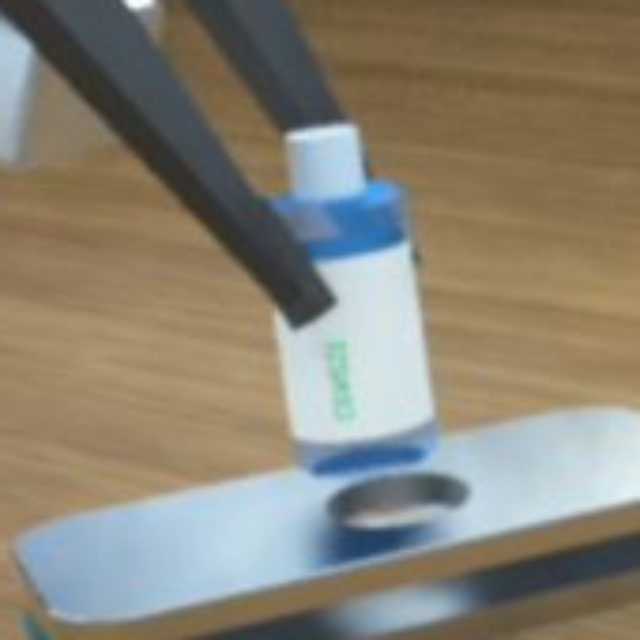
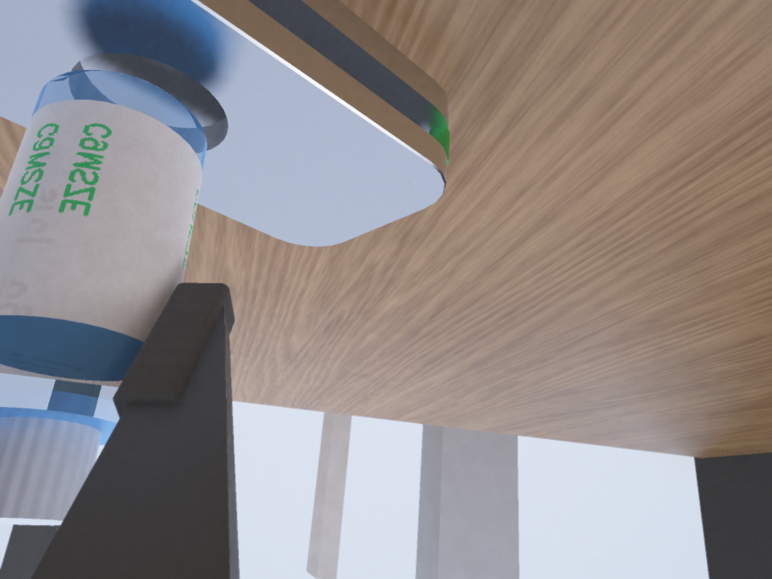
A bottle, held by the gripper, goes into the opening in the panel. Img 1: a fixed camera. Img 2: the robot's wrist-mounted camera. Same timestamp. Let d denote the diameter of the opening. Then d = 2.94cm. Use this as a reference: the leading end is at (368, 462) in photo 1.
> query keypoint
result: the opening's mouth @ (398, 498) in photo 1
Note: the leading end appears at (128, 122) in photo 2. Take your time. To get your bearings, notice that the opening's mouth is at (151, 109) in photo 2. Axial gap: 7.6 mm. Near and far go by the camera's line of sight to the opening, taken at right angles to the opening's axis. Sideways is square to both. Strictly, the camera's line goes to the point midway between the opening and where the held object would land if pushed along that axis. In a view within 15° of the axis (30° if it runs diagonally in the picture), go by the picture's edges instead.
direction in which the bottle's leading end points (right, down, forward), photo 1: [0.11, 0.97, 0.20]
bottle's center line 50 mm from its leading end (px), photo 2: (56, 390)
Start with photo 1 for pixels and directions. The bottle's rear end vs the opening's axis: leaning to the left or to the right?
left
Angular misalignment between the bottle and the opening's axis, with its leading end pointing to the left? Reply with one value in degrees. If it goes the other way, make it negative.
-2
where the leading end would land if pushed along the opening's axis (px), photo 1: (372, 497)
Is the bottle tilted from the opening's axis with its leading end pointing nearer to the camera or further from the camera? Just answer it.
nearer
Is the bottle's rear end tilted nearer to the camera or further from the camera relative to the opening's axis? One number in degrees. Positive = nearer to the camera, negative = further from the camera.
-5
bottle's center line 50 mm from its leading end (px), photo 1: (333, 219)
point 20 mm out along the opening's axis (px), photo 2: (127, 197)
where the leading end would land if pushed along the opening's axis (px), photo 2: (138, 89)
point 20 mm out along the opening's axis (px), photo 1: (388, 405)
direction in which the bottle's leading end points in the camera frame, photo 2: [0.01, -0.90, 0.44]
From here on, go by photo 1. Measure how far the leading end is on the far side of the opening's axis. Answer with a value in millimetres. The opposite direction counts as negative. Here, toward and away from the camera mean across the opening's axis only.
2.5
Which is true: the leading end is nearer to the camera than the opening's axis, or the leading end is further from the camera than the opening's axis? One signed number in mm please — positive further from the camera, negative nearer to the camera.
2.5
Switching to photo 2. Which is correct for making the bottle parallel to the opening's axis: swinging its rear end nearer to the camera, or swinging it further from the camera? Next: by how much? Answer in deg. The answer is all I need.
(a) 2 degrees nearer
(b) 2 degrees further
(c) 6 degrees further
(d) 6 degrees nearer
c
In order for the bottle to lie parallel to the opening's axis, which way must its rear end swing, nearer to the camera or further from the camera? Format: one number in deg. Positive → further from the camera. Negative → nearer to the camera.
6
